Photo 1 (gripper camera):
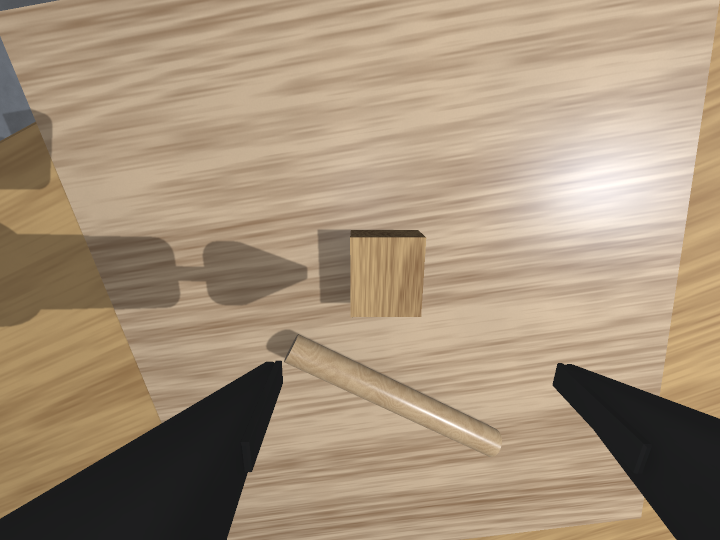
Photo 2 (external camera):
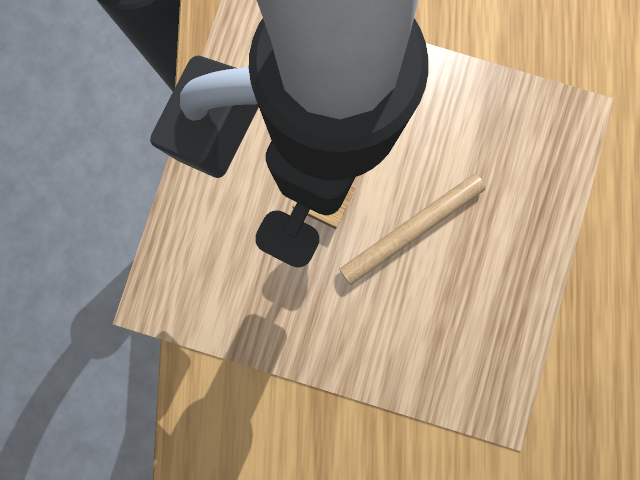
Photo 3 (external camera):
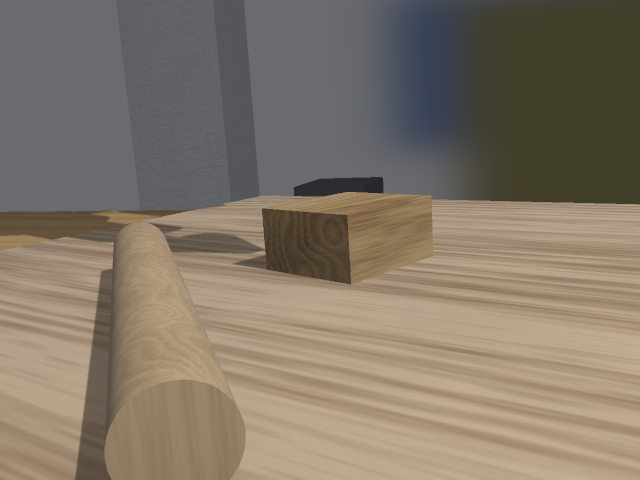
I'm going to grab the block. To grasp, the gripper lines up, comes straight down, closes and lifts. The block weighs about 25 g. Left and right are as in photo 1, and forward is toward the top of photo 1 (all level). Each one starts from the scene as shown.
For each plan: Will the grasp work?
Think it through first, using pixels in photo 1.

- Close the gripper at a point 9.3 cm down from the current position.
Open fingertips: [318, 274] and [457, 276]
Their height above the table: 1.2 cm
Way in: clear.
The fingers overlap it by 1.0 cm from their tips.
Width at the pads: 3.9 cm
Once gripped, the pads press on it head-on.
Weight: about 25 g
Center of mass: [385, 272], 0.2 cm horizontally from the middle of where it's gripped
The pads can hold that.
Answer: Yes.

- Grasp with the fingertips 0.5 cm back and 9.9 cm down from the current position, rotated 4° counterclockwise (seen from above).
Open fingertips: [320, 283] and [454, 277]
Their height above the table: 0.6 cm
Way in: clear.
The fingers overlap it by 1.6 cm from their tips.
Width at the pads: 3.9 cm
Once gripped, the pads press on it head-on.
Weight: about 25 g
Center of mass: [385, 272], 0.6 cm horizontally from the middle of where it's gripped
The pads can hold that.
Answer: Yes.

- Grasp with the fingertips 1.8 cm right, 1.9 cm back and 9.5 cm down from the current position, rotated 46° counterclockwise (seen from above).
Open fingertips: [368, 346] and [467, 258]
Their height above the table: 0.9 cm
Way in: clear.
The fingers overlap it by 1.3 cm from their tips.
They meet a corner or a slope.
That's too steep for friction to hold.
Answer: No.

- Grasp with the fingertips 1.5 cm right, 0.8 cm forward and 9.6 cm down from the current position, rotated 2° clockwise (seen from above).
Open fingertips: [344, 258] and [483, 264]
Their height above the table: 0.9 cm
Way in: clear.
The fingers overlap it by 1.3 cm from their tips.
Width at the pads: 4.0 cm
Once gripped, the pads press on it about 5° from head-on.
Weight: about 25 g
Center of mass: [385, 272], 0.7 cm horizontally from the middle of where it's gripped
The pads can hold that.
Answer: Yes.

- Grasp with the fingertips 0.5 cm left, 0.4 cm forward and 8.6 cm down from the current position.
Open fingertips: [307, 271] and [453, 274]
Their height above the table: 1.9 cm
Way in: clear.
The fingers overlap it by 0.3 cm from their tips.
Width at the pads: 3.9 cm
Once gripped, the pads press on it head-on.
Weight: about 25 g
Center of mass: [385, 272], 0.3 cm horizontally from the middle of where it's gripped
The pads can hold that.
Answer: Yes.

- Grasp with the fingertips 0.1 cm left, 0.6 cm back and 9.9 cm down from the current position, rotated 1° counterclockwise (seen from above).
Open fingertips: [318, 282] and [452, 282]
Their height above the table: 0.6 cm
Way in: clear.
The fingers overlap it by 1.6 cm from their tips.
Width at the pads: 3.9 cm
Once gripped, the pads press on it head-on.
Weight: about 25 g
Center of mass: [385, 272], 0.8 cm horizontally from the middle of where it's gripped
The pads can hold that.
Answer: Yes.
